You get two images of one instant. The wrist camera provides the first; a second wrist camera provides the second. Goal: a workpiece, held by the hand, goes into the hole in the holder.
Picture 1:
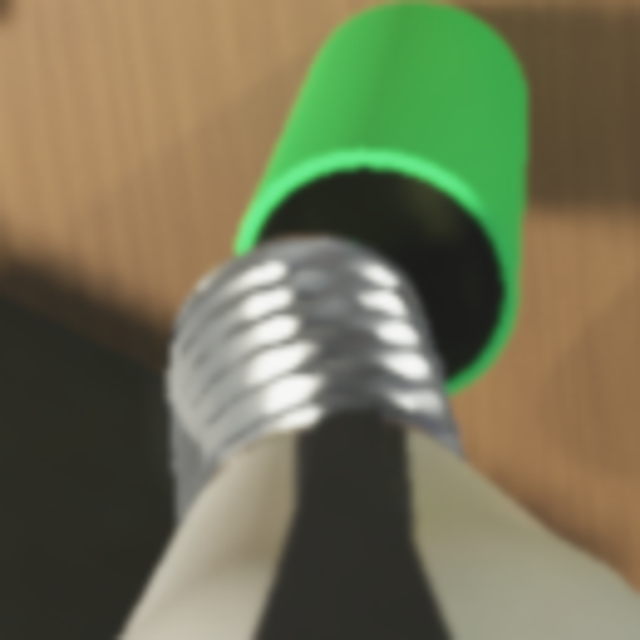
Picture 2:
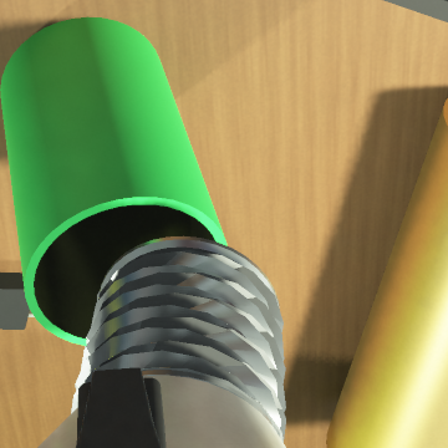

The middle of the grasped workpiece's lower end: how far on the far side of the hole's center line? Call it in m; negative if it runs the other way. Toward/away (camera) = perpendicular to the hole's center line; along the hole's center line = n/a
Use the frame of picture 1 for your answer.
0.003
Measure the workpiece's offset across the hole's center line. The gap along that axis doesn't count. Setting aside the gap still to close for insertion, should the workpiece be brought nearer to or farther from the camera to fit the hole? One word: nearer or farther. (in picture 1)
nearer
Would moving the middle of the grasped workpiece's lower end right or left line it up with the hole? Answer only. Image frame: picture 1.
Right
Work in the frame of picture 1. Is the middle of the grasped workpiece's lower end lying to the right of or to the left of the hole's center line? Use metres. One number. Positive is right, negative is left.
-0.006
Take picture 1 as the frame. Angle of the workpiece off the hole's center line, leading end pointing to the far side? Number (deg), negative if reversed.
-3
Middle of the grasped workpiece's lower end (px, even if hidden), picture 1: [295, 336]
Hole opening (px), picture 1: [374, 283]
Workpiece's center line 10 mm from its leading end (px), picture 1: [309, 407]
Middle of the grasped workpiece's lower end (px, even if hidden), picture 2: [188, 307]
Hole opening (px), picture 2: [128, 276]
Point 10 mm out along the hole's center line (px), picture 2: [141, 331]
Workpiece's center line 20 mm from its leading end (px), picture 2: [177, 421]
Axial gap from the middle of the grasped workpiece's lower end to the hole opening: 0.008 m
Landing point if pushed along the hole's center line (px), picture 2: [175, 262]
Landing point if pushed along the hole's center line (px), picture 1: [309, 291]
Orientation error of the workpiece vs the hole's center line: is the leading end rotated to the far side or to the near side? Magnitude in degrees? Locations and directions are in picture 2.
Far side, 11 deg
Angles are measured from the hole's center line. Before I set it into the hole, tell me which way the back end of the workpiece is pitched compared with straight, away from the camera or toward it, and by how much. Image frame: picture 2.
Toward the camera by 11°
